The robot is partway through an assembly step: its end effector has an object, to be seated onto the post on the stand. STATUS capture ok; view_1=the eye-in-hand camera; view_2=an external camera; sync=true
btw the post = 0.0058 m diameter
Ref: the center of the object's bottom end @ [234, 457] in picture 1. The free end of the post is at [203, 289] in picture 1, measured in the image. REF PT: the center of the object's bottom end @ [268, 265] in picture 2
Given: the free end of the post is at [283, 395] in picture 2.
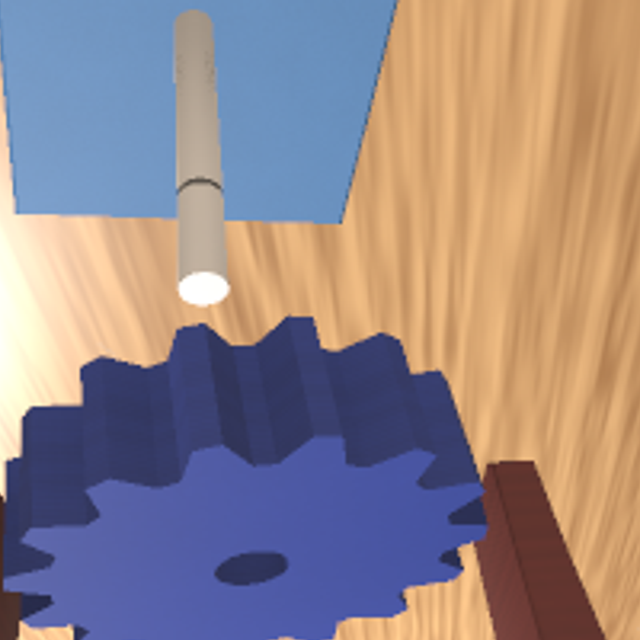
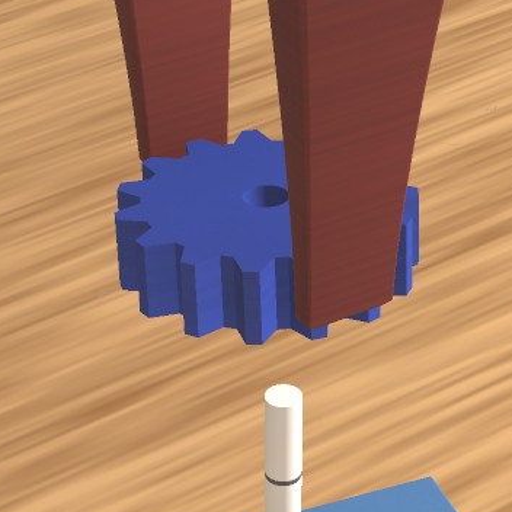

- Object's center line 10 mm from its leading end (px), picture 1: [249, 551]
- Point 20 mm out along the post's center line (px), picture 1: [209, 438]
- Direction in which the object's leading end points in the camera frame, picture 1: [-0.13, -0.74, 0.66]
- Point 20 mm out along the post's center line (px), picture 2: [284, 289]
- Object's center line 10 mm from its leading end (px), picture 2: [266, 206]
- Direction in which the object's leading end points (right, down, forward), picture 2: [0.03, 0.86, 0.51]
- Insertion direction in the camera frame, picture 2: [-0.01, 0.81, 0.58]
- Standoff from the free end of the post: 23.1 mm
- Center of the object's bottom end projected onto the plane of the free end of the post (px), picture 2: [268, 389]
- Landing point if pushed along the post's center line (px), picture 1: [224, 280]
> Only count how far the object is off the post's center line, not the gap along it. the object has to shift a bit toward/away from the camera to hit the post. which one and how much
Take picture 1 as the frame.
away, 1.3 mm
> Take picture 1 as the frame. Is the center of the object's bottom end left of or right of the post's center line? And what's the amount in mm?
Right, 2.4 mm
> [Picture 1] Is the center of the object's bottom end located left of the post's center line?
No
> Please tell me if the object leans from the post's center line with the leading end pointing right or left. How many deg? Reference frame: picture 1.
Left, 5°
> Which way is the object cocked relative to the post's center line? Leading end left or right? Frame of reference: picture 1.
Left
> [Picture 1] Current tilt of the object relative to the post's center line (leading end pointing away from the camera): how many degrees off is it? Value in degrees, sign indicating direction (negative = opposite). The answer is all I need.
-1
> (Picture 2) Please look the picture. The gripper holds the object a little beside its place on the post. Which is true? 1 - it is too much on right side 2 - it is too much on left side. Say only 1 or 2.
2
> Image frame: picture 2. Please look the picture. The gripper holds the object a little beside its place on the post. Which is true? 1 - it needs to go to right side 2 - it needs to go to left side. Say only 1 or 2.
1
